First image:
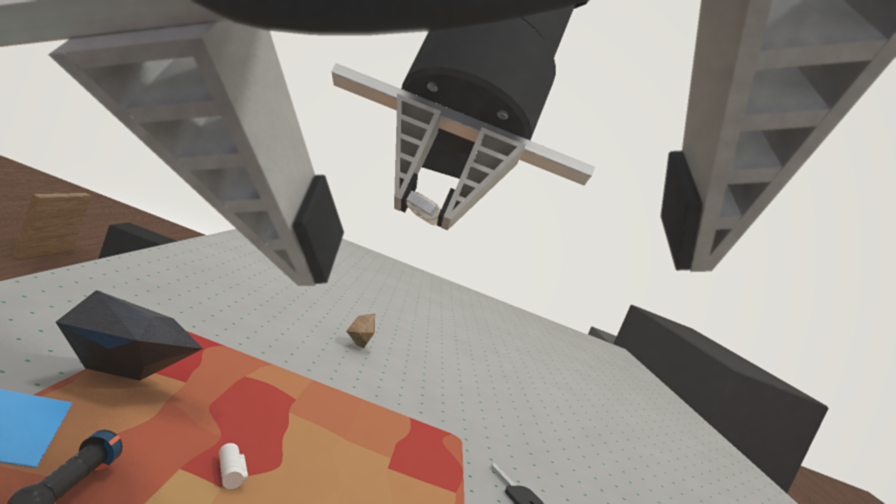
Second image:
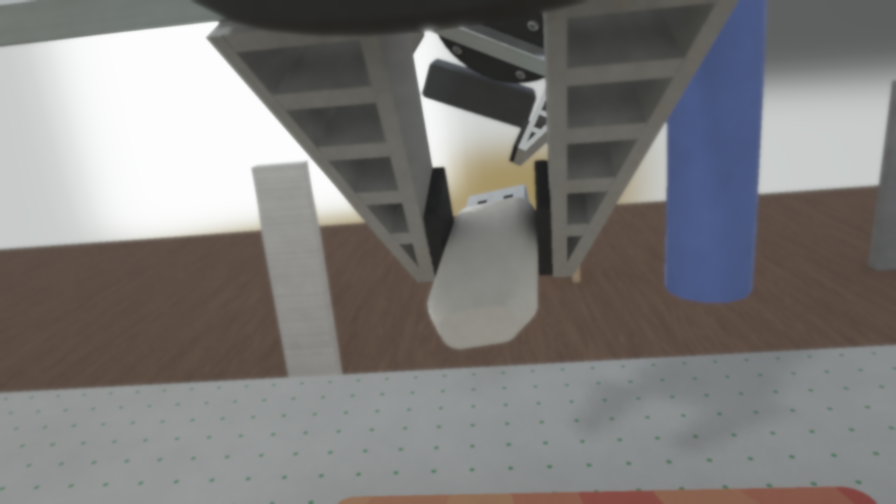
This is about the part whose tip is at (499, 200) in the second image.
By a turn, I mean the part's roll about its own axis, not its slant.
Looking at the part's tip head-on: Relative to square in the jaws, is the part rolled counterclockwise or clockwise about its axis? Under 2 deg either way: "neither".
clockwise
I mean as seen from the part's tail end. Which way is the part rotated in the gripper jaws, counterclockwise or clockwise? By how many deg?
10 deg counterclockwise
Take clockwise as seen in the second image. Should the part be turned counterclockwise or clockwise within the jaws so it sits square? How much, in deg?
10 deg clockwise
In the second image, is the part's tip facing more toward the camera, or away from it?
away
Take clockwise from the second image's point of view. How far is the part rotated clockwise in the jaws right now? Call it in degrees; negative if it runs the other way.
-10
